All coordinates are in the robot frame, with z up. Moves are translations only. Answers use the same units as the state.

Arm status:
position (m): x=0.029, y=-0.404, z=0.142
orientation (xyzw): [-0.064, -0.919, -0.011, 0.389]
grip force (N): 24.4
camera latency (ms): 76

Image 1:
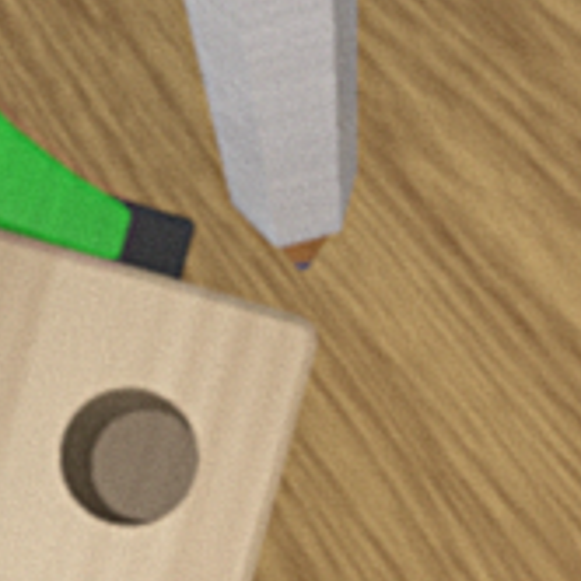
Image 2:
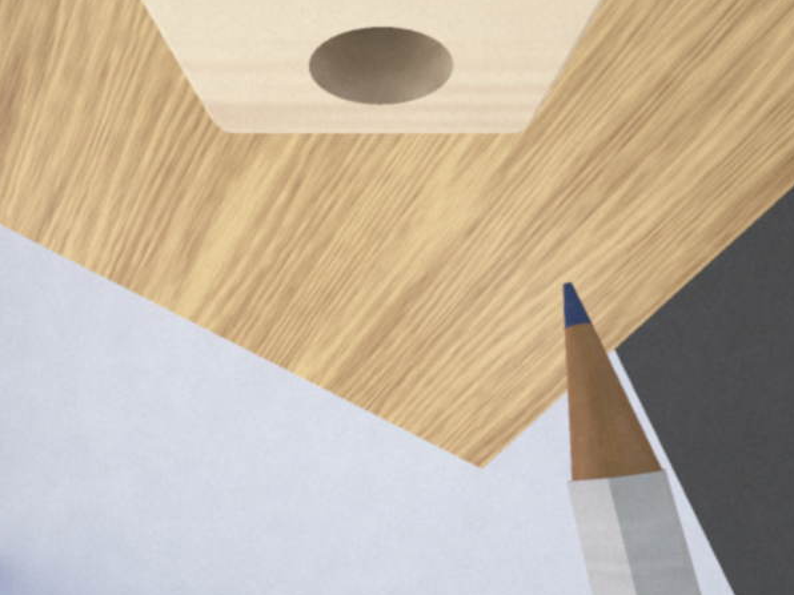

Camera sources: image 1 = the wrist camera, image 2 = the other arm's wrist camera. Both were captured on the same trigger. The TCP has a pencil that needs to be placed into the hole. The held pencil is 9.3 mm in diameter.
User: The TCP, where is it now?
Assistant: x=0.029, y=-0.404, z=0.142
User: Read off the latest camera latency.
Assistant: 76 ms
